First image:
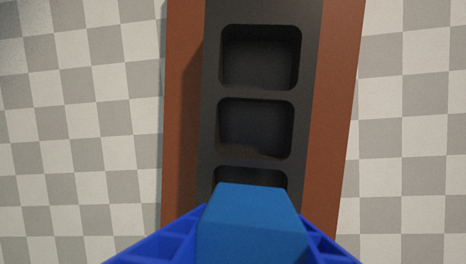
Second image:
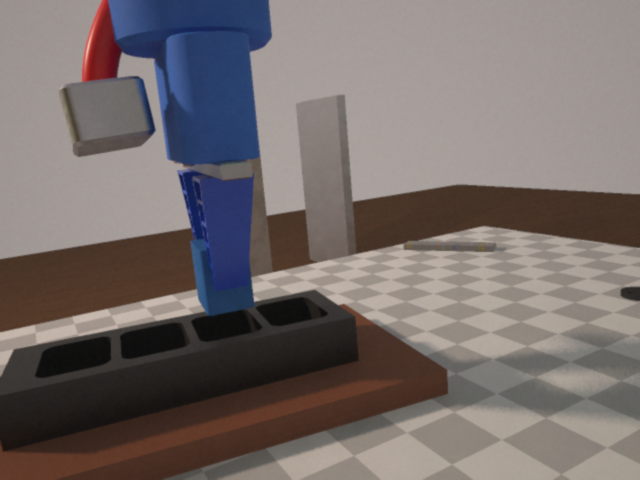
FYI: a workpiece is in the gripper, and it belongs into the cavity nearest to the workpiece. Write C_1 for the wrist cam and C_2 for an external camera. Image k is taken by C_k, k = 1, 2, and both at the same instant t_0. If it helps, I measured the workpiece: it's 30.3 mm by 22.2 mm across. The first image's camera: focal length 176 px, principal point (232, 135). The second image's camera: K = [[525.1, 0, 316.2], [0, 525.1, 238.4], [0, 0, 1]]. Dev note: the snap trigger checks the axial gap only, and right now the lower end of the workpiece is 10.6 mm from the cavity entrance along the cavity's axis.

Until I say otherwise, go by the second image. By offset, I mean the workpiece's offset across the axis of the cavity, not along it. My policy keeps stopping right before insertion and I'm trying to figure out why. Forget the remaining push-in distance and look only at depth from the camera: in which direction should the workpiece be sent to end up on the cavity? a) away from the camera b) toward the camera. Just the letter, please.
b

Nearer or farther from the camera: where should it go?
nearer

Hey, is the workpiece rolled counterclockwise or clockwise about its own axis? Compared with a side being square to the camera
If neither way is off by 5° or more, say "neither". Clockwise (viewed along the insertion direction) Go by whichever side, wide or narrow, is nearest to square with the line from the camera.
Counterclockwise

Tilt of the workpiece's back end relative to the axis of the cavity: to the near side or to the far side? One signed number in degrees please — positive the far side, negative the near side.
0
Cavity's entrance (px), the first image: (248, 196)
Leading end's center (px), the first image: (249, 209)
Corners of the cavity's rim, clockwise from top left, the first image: (213, 163), (289, 170), (283, 228), (209, 219)
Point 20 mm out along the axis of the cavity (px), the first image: (248, 217)
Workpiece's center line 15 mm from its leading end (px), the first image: (249, 229)
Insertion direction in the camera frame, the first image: [0.09, -0.09, 0.99]
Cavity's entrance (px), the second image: (225, 324)
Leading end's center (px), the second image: (225, 302)
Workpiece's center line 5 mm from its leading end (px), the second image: (224, 293)
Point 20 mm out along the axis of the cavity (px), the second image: (220, 285)
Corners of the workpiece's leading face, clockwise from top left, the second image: (197, 299), (240, 291), (255, 306), (208, 316)
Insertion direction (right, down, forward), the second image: [0.09, 0.98, 0.20]
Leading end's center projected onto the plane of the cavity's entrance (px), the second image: (228, 323)
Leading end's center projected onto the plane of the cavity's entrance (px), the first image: (249, 198)
